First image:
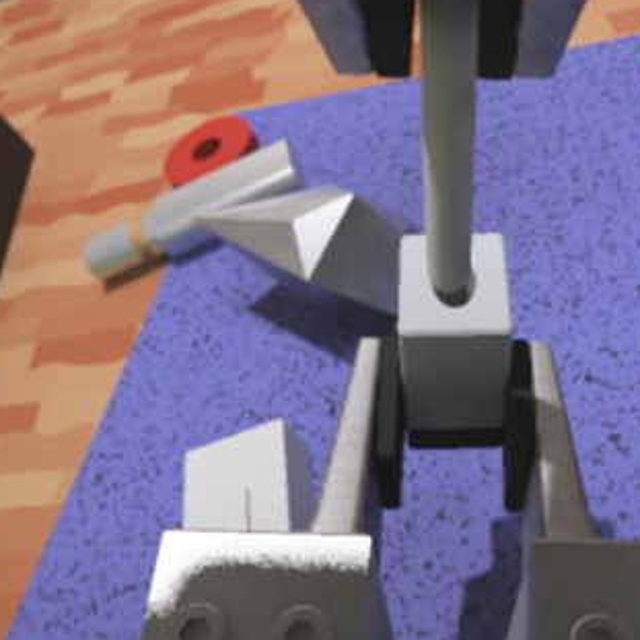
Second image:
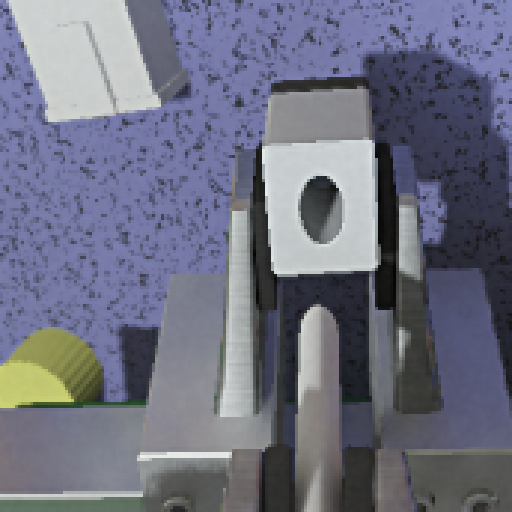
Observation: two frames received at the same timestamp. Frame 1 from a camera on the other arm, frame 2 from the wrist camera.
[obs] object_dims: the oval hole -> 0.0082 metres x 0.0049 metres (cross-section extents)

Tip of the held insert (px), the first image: (448, 265)
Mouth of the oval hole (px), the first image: (454, 279)
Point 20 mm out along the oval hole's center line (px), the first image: (455, 128)
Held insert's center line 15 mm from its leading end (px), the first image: (448, 129)
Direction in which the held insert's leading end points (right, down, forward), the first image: [0.01, 0.67, 0.74]
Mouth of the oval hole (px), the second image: (322, 211)
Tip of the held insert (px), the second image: (319, 334)
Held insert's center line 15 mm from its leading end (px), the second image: (318, 413)
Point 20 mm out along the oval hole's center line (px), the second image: (321, 295)
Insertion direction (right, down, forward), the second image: [0.02, -0.54, 0.84]
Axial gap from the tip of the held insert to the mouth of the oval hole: 11.3 mm
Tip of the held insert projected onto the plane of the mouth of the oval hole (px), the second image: (319, 286)
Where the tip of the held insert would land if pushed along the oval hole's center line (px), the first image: (448, 343)
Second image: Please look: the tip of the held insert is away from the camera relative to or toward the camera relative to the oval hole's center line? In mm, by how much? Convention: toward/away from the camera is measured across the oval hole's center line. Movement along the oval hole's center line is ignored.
Away, 9.2 mm
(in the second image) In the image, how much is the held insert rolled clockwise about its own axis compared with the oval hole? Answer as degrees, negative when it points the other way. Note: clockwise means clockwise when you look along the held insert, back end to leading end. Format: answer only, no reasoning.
1
